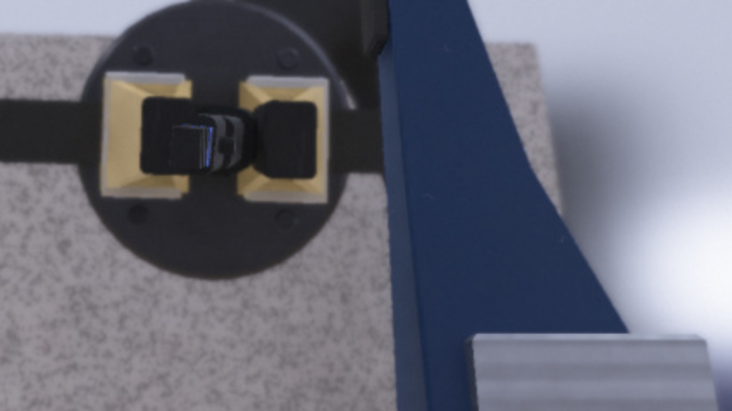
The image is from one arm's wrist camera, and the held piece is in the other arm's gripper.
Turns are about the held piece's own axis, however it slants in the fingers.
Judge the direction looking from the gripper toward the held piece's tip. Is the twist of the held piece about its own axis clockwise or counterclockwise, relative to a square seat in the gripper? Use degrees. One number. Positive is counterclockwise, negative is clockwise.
4
